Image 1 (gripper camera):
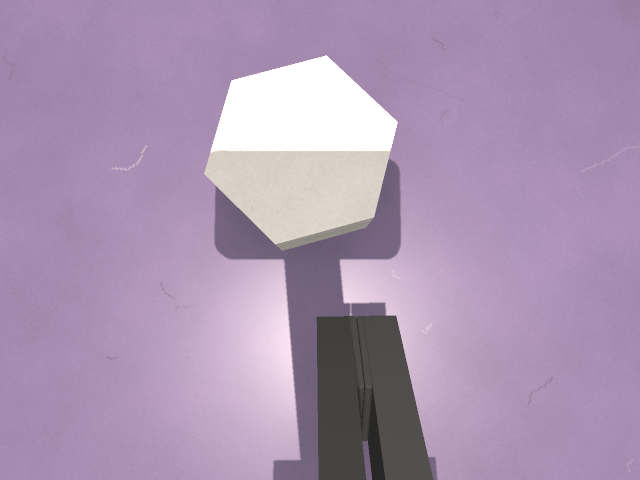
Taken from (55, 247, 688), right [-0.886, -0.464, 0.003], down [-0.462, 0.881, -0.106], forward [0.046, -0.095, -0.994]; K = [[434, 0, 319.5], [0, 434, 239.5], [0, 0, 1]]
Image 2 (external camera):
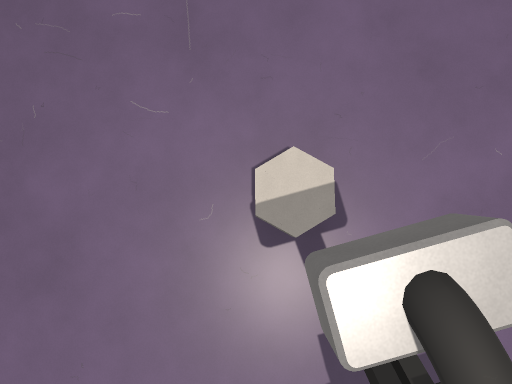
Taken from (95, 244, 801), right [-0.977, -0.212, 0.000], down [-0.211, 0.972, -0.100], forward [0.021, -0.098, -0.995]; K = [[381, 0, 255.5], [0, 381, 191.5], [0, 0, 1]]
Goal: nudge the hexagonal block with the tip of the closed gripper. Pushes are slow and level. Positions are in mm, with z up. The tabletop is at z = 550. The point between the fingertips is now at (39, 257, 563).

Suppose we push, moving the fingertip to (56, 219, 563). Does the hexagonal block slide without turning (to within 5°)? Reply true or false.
false

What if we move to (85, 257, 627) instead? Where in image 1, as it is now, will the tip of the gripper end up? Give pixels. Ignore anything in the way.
(107, 250)
